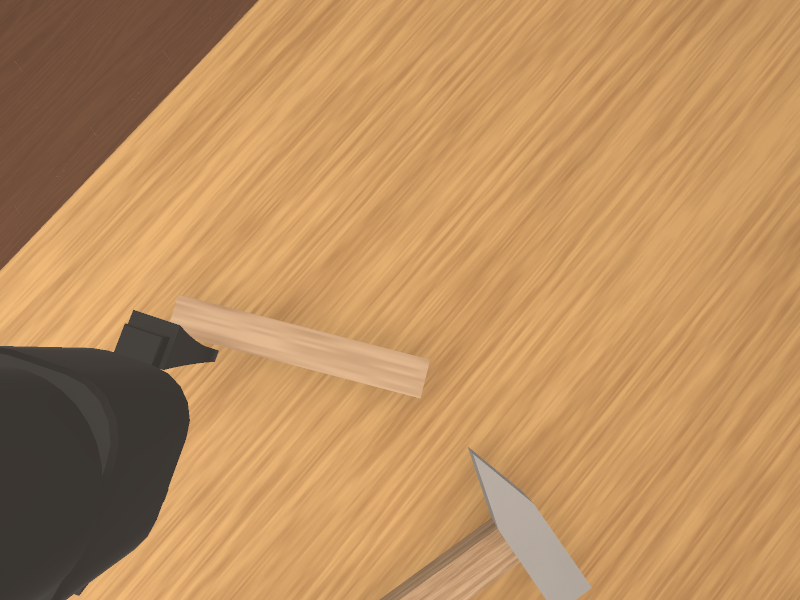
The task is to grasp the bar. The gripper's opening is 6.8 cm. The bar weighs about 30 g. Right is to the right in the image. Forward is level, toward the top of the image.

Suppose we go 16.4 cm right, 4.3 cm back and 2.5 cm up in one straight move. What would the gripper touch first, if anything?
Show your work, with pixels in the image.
Path of the gripper's tip: [187, 422] to [516, 525]
Height above the table: 2.1 cm to 4.6 cm
Nothing is in the way.
Answer: Nothing
